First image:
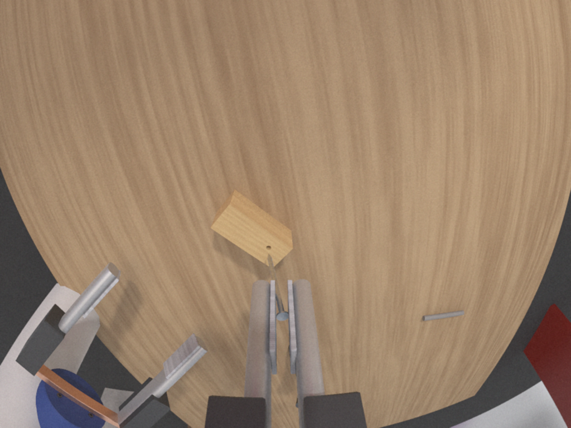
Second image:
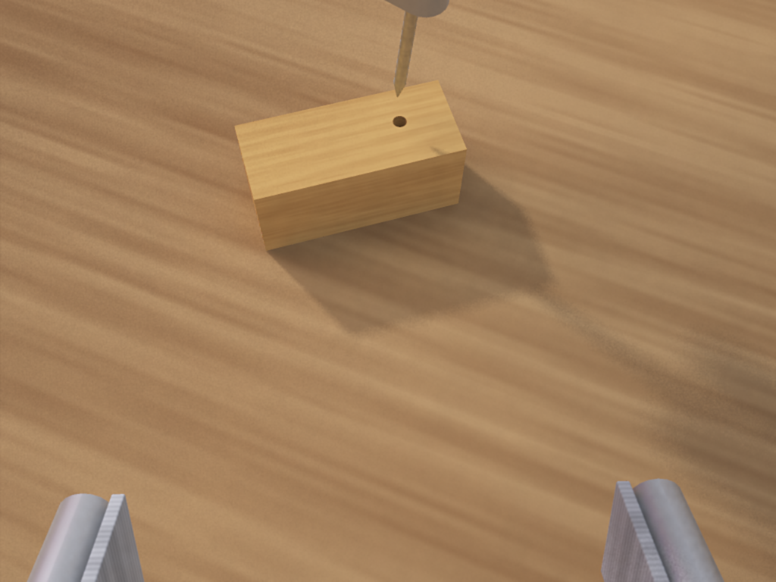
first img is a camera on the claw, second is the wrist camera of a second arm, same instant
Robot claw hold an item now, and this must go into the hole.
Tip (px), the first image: [268, 253]
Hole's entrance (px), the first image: [268, 247]
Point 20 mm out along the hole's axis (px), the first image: [268, 265]
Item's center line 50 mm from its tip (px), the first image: [281, 310]
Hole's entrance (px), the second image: [399, 121]
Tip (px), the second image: [397, 96]
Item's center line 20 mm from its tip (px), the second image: [408, 30]
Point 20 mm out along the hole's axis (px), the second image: [401, 66]
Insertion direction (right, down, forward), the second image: [-0.01, 0.46, 0.89]
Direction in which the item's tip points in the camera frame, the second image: [-0.11, 0.54, 0.83]
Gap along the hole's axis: 8.6 mm
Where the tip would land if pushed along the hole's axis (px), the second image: [396, 119]
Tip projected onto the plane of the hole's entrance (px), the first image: [268, 246]
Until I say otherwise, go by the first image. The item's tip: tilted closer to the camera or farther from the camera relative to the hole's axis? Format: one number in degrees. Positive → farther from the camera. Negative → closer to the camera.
-1
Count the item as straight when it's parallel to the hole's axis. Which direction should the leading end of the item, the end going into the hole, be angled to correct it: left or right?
right
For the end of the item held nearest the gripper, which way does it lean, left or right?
right
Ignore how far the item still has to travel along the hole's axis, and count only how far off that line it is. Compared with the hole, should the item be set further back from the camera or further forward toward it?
Further back
